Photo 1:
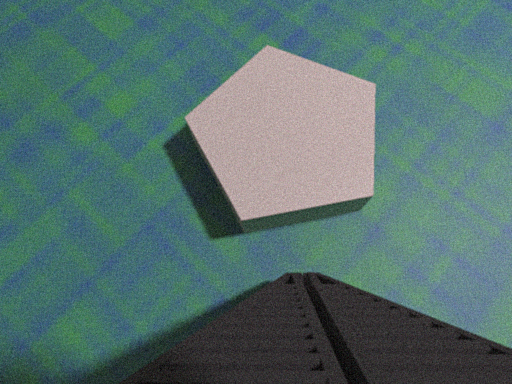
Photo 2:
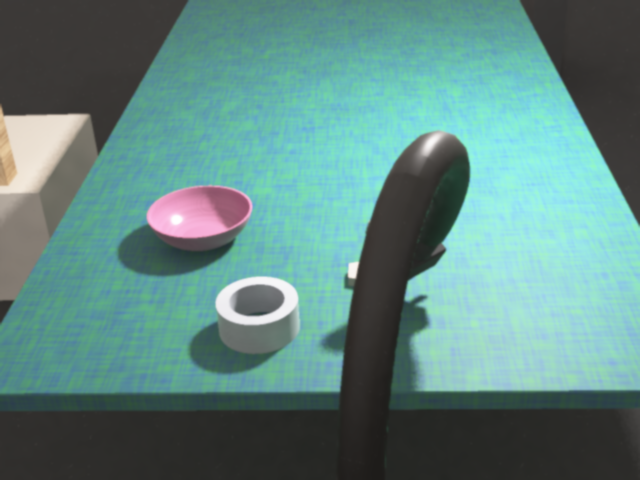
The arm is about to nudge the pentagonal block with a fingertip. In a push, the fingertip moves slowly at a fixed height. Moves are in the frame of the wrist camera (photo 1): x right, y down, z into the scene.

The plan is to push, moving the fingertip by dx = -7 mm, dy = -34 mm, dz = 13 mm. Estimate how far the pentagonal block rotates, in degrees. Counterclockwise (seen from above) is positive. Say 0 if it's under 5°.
-14
